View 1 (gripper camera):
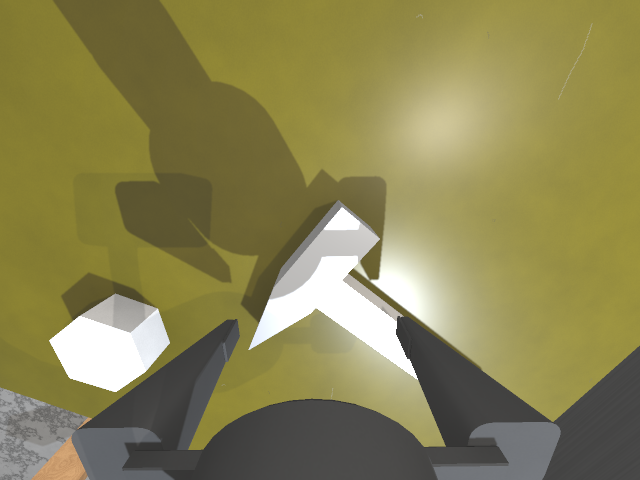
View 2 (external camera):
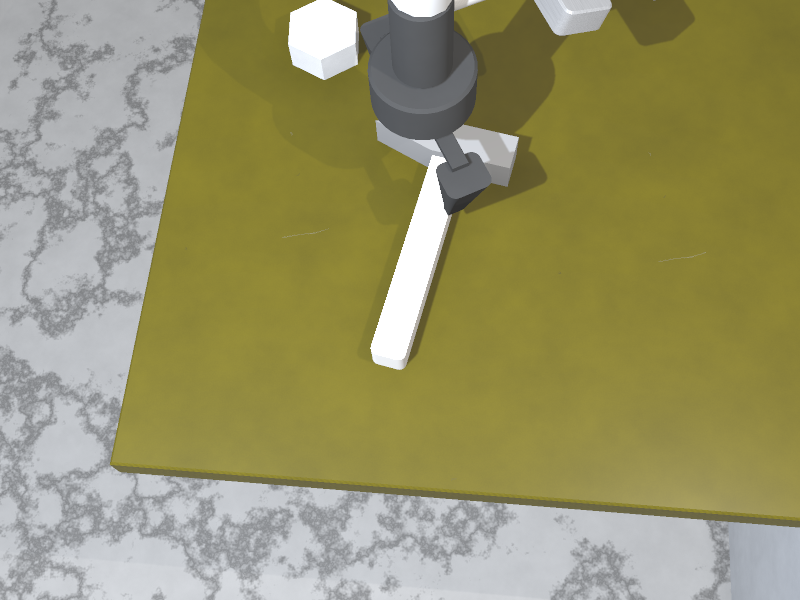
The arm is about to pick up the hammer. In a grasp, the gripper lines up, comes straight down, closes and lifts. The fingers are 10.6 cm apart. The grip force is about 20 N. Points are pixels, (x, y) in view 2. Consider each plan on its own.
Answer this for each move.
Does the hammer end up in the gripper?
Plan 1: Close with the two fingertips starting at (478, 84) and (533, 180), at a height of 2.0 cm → No.
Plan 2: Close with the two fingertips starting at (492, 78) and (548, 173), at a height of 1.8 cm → No.
